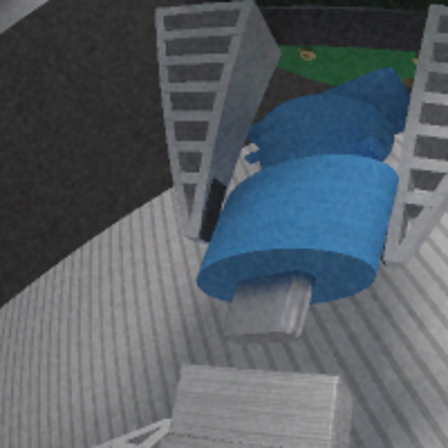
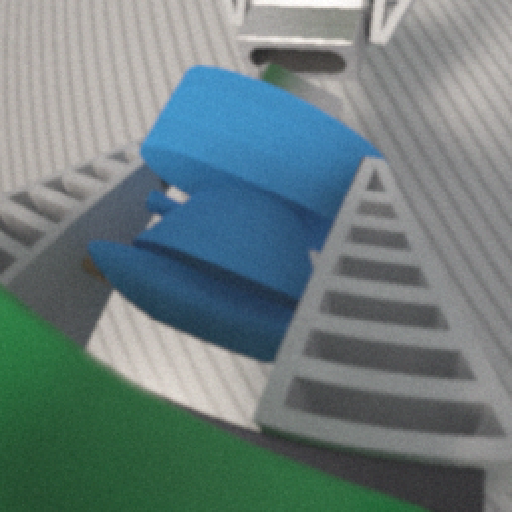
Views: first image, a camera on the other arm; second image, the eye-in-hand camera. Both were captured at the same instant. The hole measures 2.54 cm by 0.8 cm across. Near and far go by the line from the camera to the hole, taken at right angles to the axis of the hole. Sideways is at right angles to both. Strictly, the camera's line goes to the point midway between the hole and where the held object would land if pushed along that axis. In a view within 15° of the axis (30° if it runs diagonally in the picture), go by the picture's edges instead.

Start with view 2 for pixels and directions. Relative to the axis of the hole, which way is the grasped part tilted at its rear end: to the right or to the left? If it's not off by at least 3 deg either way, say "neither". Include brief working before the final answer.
Tip at (302, 86)
50 mm back along its center line: (229, 283)
If it were straight, that would be at (255, 291)
The difference has a component of 27.4 px to the left
At about 5.45 px/mm, that's 27.4 / 5.45 = 5.0 mm
Its rear end leans asin(5.0 / 50) = 6° that way, so its tip points to the right
=> left
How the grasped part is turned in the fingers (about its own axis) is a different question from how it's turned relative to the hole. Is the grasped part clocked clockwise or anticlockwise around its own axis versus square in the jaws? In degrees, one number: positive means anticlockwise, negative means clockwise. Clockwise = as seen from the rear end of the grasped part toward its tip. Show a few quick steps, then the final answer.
Across its tip, its midline runs from (264, 66) to (341, 105)
Square in the fingers, that would run from (263, 81) to (344, 91)
So it's rolled about 30° clockwise
=> -30
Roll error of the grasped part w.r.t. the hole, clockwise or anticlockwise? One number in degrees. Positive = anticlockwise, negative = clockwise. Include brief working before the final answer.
Across its tip, its midline runs from (264, 66) to (341, 105)
Matched to the hole, that would run from (263, 80) to (344, 91)
So it's rolled about 30° clockwise
=> -30
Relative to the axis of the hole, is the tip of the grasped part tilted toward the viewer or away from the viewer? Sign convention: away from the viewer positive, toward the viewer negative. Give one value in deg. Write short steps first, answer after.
If it were straight, the grasped part would be seen about 51° from end-on
It's seen about 51° from end-on
Its rear end leans 51 - 51 = 0°
=> 0
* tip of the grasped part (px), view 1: (257, 338)
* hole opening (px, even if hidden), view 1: (268, 380)
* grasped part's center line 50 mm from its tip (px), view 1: (321, 143)
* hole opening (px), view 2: (296, 60)
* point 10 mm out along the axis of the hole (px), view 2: (287, 90)
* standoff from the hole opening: 8.4 mm
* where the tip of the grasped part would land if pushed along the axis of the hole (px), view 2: (310, 61)
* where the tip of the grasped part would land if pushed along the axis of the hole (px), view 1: (250, 379)
